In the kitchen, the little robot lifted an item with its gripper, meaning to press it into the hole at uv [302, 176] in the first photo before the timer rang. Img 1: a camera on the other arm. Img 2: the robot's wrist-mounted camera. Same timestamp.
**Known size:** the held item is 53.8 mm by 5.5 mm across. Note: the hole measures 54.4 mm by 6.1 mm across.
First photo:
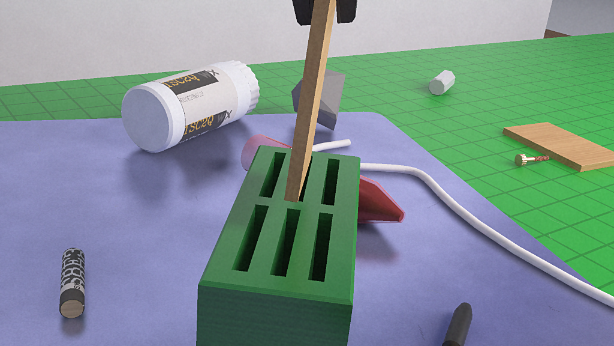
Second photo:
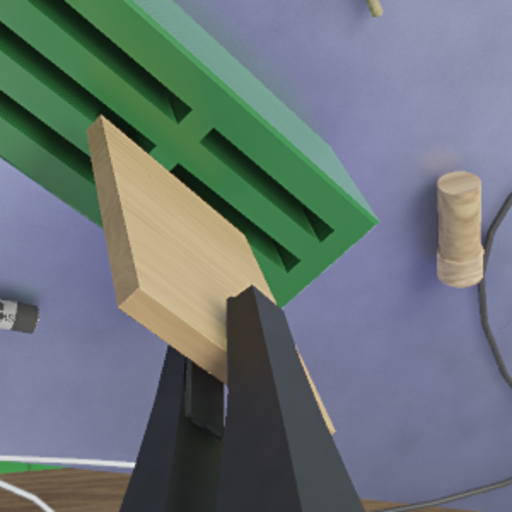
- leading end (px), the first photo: (298, 178)
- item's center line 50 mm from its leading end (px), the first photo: (316, 66)
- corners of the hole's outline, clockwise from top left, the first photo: (301, 155), (313, 156), (302, 201), (289, 200)
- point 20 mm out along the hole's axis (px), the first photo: (305, 138)
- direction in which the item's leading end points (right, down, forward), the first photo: [-0.15, 0.92, 0.35]
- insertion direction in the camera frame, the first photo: [-0.09, 0.91, 0.41]
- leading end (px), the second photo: (169, 185)
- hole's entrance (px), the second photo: (74, 93)
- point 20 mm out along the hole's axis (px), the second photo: (79, 127)
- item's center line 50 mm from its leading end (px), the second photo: (202, 281)
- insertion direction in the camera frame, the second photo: [-0.21, -0.54, 0.82]
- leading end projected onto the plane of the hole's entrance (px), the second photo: (161, 161)
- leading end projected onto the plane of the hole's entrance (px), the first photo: (295, 205)
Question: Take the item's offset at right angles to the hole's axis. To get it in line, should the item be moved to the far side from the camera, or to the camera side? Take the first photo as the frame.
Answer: To the far side from the camera, 32 mm.
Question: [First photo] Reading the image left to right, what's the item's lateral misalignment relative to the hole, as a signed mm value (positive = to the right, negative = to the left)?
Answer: -2 mm
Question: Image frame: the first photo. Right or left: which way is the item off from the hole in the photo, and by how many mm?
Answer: Left, 2 mm
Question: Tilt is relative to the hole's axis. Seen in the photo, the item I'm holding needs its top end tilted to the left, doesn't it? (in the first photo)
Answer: Yes
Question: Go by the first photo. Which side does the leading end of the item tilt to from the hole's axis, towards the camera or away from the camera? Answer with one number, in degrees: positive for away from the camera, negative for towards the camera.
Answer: -3
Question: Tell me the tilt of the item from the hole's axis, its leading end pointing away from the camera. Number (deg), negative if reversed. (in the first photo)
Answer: -3
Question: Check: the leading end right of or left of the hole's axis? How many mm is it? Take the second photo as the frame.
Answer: right, 19 mm
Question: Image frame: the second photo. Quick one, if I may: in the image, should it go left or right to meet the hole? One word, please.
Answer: left
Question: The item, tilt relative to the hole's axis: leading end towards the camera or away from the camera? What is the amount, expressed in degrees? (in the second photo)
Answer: away, 5°
